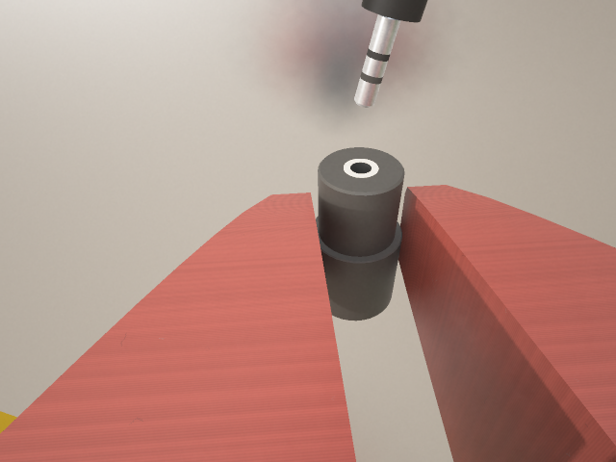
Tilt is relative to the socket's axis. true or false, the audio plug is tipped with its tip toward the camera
true
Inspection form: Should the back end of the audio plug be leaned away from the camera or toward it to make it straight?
The back end should be leaned 4° toward the camera.
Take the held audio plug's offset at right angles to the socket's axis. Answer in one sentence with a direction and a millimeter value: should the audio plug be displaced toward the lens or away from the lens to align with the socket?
It should be displaced 2.3 mm toward the lens.
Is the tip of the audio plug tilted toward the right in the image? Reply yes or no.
no
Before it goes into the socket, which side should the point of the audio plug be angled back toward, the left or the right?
It should be angled back toward the right.
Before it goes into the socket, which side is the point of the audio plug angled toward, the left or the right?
It's angled toward the left.
